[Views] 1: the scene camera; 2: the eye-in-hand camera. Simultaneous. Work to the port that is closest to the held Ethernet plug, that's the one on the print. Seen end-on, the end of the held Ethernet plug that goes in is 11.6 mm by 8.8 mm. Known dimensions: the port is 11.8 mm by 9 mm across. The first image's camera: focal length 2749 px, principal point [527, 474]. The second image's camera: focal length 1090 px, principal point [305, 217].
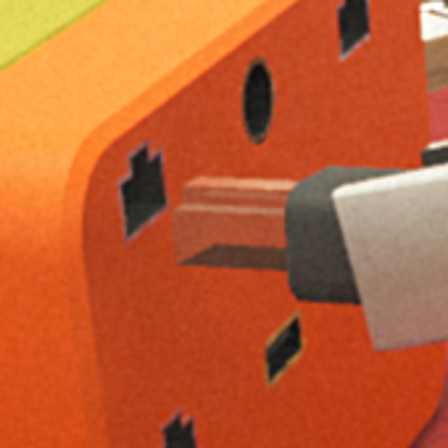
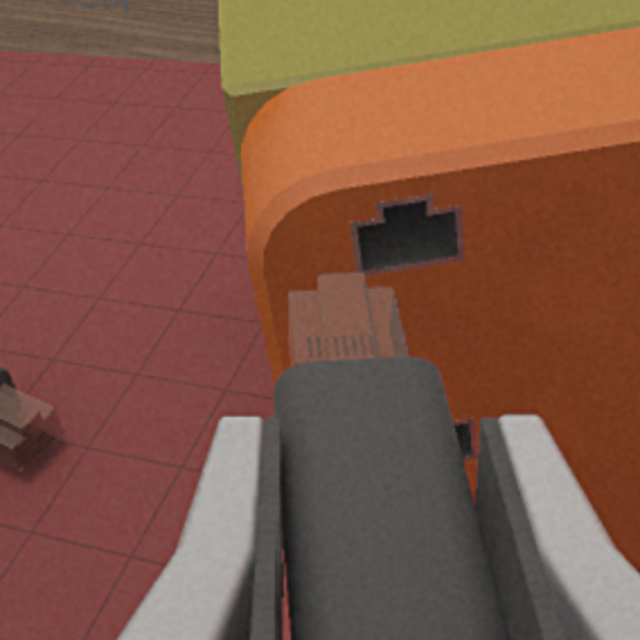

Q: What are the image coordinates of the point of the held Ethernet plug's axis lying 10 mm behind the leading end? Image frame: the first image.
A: [270, 230]
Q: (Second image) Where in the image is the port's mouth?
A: [408, 241]
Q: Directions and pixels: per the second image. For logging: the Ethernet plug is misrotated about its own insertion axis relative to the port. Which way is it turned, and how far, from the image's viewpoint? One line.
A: clockwise 8.2 degrees
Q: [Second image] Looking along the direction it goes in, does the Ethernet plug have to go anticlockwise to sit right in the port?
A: Yes
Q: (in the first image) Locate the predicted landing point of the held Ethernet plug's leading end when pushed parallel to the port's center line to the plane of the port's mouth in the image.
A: [111, 222]
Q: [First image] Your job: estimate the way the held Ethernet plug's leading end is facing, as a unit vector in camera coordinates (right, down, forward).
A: [-0.96, -0.07, 0.29]
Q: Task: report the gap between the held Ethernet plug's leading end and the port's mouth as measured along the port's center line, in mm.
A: 10.5 mm
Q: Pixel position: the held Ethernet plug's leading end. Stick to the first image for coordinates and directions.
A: [192, 226]
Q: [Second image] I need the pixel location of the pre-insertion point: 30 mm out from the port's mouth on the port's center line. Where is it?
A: [457, 423]
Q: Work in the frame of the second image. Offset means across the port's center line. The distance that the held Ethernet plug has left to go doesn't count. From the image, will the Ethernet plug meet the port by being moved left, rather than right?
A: No
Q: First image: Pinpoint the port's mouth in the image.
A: [143, 195]
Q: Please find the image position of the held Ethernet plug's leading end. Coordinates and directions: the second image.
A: [339, 310]
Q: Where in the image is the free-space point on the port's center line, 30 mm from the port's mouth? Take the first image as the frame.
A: [374, 206]
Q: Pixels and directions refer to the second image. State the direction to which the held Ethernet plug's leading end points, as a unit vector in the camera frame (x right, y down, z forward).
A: [-0.08, -0.57, 0.81]
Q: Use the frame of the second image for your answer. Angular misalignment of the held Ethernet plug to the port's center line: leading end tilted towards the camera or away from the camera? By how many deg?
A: 0.0°
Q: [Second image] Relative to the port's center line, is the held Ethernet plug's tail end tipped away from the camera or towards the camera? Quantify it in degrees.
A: 0.0°
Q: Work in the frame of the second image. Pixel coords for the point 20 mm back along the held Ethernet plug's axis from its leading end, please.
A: [362, 443]
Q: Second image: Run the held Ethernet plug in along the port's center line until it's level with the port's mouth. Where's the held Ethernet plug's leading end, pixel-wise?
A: [330, 254]
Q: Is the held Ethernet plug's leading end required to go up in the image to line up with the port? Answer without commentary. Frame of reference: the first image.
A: Yes
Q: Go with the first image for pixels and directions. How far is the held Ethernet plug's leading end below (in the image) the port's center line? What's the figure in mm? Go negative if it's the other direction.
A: 3.5
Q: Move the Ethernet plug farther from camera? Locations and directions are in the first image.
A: Yes
